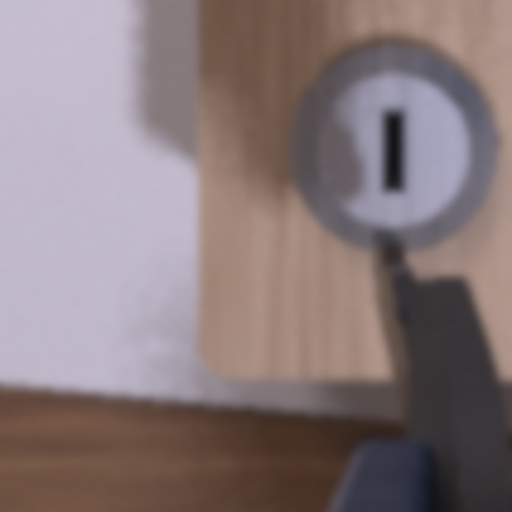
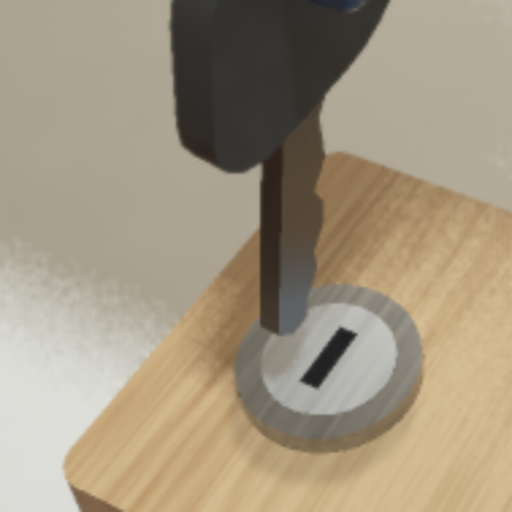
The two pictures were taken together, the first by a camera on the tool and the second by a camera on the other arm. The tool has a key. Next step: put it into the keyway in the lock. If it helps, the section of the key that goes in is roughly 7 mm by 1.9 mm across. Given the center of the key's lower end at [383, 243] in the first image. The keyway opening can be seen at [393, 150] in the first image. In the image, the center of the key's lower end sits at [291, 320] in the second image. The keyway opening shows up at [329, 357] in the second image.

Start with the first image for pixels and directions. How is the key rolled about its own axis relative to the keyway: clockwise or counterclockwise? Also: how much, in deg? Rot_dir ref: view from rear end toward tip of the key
0°
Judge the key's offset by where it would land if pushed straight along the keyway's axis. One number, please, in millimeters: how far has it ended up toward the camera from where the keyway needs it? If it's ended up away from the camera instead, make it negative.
-4 mm
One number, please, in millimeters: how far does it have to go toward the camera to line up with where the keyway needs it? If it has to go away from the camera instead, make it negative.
+4 mm
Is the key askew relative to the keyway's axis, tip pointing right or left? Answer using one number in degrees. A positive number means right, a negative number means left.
-10
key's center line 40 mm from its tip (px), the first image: [452, 502]
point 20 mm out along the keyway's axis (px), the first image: [375, 243]
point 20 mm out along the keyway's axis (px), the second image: [303, 217]
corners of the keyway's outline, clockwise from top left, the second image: [339, 326], [358, 334], [317, 389], [298, 381]
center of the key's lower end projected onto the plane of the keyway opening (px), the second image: [305, 387]
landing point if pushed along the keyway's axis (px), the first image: [391, 196]
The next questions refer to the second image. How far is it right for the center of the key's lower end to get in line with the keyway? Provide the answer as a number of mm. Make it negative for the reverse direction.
3
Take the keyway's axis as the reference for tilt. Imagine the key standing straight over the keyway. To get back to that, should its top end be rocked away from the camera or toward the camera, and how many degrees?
Away from the camera, 7 degrees.
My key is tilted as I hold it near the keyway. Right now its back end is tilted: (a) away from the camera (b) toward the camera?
b
